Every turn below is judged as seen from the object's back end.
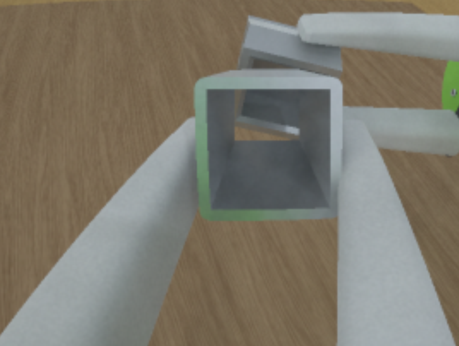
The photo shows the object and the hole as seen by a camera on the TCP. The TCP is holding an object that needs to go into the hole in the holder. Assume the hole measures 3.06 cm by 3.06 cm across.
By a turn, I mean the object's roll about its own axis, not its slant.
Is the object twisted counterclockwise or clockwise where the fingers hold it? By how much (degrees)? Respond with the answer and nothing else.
0 degrees
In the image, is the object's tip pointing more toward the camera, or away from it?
Away
